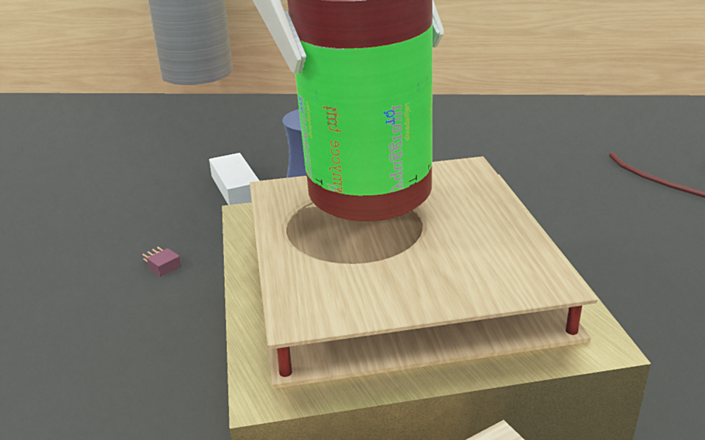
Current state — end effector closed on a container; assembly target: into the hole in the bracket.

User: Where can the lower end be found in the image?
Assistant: (370, 189)

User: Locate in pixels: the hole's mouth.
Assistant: (354, 223)

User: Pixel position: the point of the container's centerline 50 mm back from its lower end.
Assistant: (364, 86)

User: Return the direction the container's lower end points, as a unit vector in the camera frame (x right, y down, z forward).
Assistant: [0.06, 0.84, 0.55]

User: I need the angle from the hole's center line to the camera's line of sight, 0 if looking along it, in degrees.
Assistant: 59°

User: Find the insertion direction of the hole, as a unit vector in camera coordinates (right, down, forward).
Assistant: [0.04, 0.87, 0.50]

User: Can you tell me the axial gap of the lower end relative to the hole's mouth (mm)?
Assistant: 16 mm

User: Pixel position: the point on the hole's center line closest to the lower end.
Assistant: (353, 192)

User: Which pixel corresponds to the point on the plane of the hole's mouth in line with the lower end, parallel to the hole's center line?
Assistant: (370, 220)

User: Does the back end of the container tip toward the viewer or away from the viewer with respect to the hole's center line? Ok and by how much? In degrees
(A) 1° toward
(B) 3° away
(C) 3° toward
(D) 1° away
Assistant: C

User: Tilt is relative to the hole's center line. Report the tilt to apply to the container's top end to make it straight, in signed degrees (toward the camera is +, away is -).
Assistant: -3°

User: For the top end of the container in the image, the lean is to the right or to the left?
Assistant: left

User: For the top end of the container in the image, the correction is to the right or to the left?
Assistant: right

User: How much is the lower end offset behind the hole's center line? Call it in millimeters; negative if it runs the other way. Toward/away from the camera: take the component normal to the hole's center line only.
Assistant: +3

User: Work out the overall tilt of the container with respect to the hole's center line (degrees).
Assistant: 3°
